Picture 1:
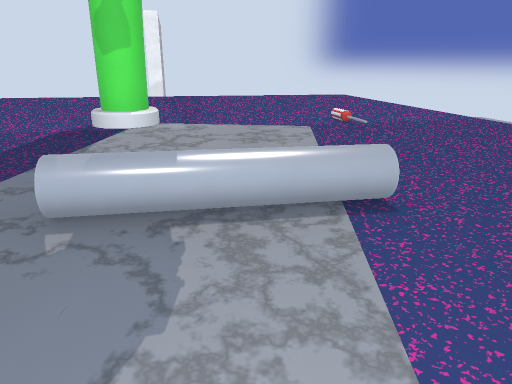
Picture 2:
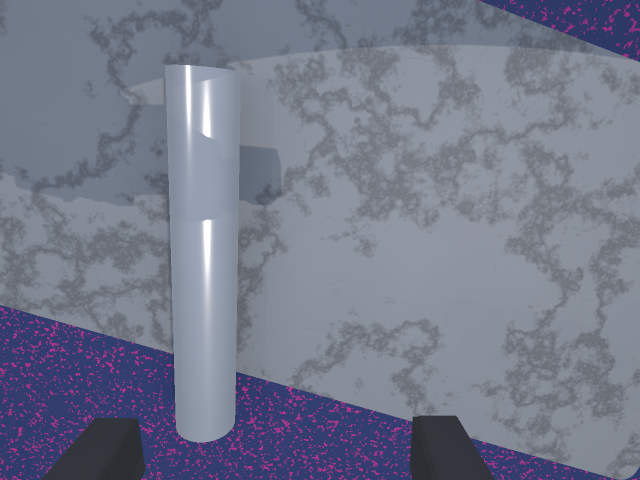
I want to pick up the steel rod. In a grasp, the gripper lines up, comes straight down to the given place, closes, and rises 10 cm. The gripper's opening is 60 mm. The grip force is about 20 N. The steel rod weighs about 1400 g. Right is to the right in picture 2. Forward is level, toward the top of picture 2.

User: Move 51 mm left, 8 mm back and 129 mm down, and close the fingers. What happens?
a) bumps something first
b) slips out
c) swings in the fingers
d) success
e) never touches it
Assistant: b

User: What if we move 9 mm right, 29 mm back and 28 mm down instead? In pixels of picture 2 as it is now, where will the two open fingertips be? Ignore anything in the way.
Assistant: (218, 454) and (415, 452)

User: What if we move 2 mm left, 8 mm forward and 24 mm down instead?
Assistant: (167, 355) and (387, 353)

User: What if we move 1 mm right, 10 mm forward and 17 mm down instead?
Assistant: (168, 362) and (402, 360)

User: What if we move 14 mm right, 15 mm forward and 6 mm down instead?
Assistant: (207, 371) and (472, 369)
